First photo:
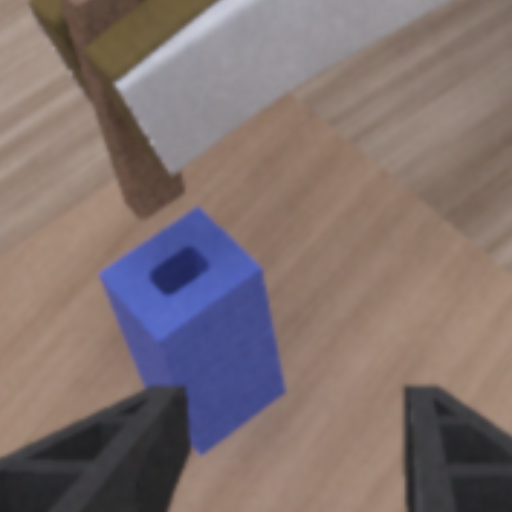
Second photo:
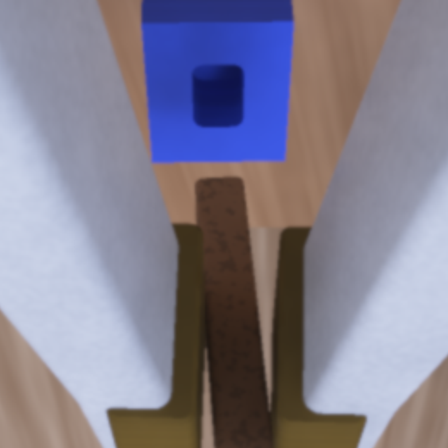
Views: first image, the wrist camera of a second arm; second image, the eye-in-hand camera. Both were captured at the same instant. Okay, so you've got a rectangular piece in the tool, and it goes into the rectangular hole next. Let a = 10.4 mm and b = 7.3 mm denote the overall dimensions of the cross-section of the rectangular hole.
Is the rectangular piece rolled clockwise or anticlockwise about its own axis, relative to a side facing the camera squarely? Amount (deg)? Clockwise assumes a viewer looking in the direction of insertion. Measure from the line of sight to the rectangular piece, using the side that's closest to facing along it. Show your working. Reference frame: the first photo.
Across its tip, its midline runs from x=132, y=211 to x=177, y=180
Square to the camera, that would run from x=128, y=204 to x=182, y=188
So it's rolled about 22° anticlockwise
=> anticlockwise, 22°
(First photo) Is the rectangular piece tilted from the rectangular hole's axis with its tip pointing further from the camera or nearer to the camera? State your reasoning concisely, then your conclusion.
If it were straight, the rectangular piece would be seen about 43° from end-on
It's seen about 40° from end-on
Its tail end leans 43 - 40 = 3° nearer to the camera, so its tip points further from the camera
=> further
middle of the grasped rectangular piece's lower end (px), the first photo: x=155, y=196
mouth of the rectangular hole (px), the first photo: x=178, y=270
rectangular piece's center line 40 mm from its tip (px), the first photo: x=105, y=18
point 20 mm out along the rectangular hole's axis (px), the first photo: x=158, y=198
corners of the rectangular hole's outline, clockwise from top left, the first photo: x=144, y=274, x=190, y=243, x=213, y=266, x=167, y=298
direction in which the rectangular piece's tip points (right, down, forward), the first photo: [0.01, 0.49, 0.87]
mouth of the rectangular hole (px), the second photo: x=218, y=96
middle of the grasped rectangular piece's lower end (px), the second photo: x=219, y=203
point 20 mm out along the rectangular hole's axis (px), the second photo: x=221, y=198
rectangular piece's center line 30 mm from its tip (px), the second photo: x=237, y=391
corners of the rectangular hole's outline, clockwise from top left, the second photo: x=191, y=65, x=244, y=64, x=243, y=126, x=193, y=127
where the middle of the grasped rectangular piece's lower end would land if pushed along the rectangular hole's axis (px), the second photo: x=216, y=98
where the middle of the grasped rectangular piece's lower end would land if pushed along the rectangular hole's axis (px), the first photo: x=176, y=270
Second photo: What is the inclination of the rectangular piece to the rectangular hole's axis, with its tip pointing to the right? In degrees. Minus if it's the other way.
-3
